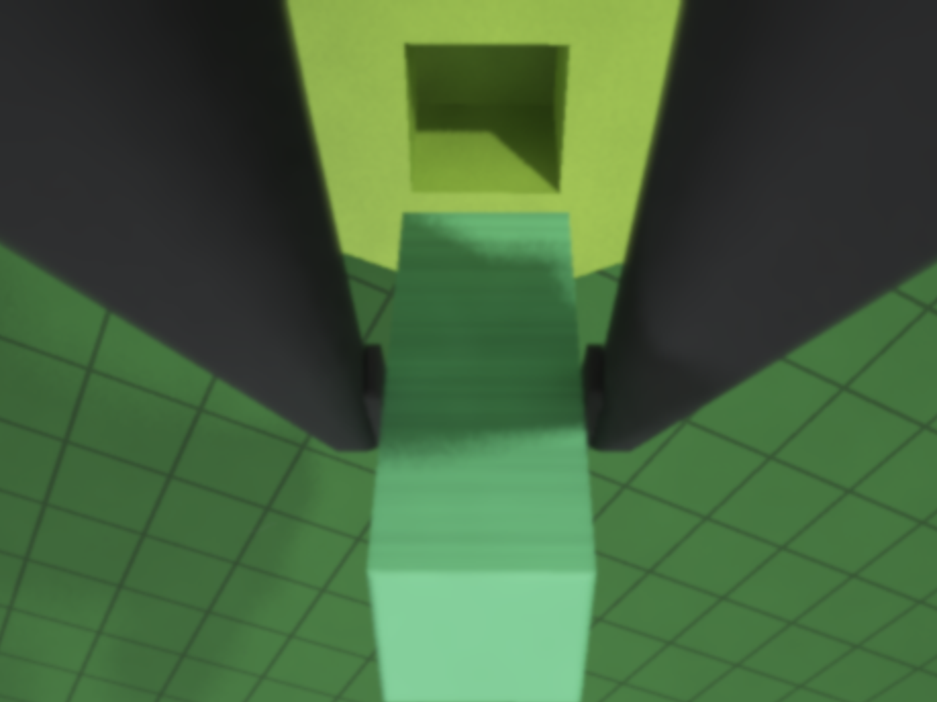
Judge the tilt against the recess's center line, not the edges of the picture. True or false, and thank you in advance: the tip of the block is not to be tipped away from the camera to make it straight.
True

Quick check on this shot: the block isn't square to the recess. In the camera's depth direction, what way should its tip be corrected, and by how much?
Toward the camera, 3°
